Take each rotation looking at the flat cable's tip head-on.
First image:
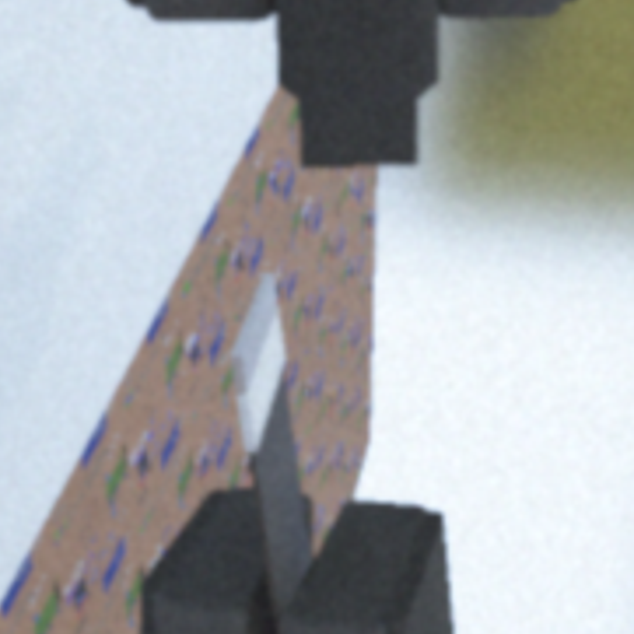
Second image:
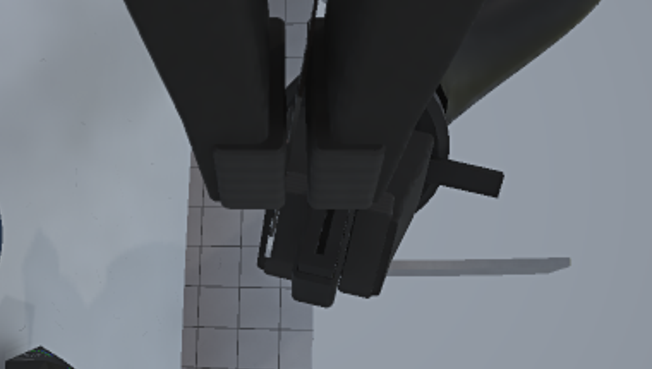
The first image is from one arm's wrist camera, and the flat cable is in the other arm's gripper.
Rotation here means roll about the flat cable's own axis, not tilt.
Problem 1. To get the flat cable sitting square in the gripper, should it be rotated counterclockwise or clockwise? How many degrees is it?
9° clockwise
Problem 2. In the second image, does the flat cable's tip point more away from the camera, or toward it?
away
